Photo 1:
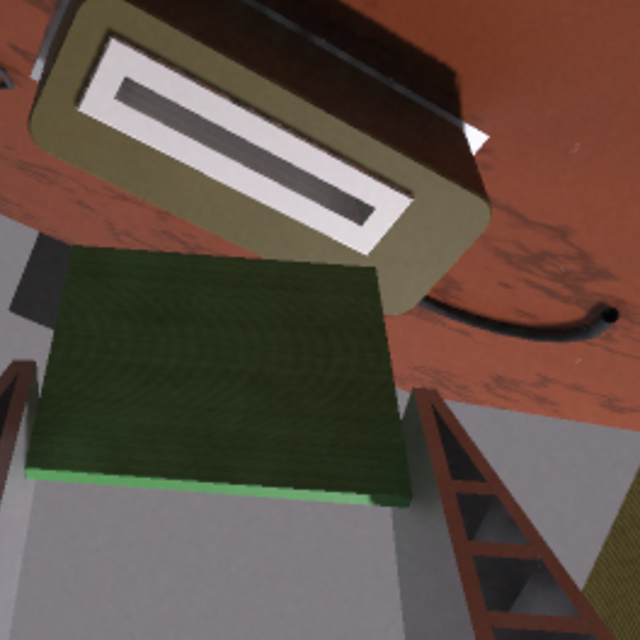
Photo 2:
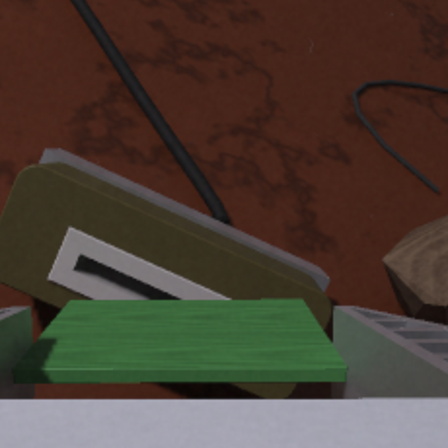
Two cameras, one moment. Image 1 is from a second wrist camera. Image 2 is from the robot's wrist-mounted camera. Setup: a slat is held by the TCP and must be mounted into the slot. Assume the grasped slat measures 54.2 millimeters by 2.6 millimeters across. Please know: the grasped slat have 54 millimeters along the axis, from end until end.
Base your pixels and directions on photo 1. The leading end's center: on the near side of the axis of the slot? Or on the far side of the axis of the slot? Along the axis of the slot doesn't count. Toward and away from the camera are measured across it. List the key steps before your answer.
Photo 1: leading end at x=223, y=261, slot at x=250, y=155
Photo 2: leading end at x=186, y=305, slot at x=172, y=304
Let g be the gap along the axis, d the offset away from photo 1's camera, and s the offset to the right in photo 1
s ≈ -5.3 mm
In photo 1 it looks 17.7 mm out along the axis: 0.49 g + 0.87 d + 0.03 s = 17.7
In photo 2 it looks -0.7 mm out along the axis: 0.22 g - 0.91 d + 0.34 s = -0.7
Solving: g = 27.0 mm, d = 5.3 mm
Final answer: Far side
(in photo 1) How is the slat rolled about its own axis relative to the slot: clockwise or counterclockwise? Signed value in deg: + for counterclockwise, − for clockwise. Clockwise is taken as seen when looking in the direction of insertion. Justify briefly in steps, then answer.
Across its leading end, its midline runs from x=73, y=250 to x=374, y=272
Matched to the slot, that would run from x=86, y=195 to x=347, y=321
So it's rolled about 25° counterclockwise
Final answer: 25
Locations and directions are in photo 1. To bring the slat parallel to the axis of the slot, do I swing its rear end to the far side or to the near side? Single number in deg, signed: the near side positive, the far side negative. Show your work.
If it were straight, the slat would be seen about 35° from end-on
It's seen about 35° from end-on
Its rear end leans 35 - 35 = 0°
Final answer: 0
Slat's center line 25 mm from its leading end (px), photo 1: x=221, y=352
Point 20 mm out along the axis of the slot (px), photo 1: x=252, y=212
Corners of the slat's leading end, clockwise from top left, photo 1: x=72, y=244, x=375, y=266, x=372, y=278, x=73, y=256
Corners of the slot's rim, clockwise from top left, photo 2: x=80, y=253, x=270, y=339, x=263, y=354, x=73, y=270
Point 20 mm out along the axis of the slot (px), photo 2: x=168, y=322
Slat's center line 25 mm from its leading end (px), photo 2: x=183, y=331
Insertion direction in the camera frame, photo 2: [0.02, -0.21, 0.98]
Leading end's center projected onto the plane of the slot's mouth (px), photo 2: x=189, y=283
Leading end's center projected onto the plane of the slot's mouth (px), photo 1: x=223, y=181
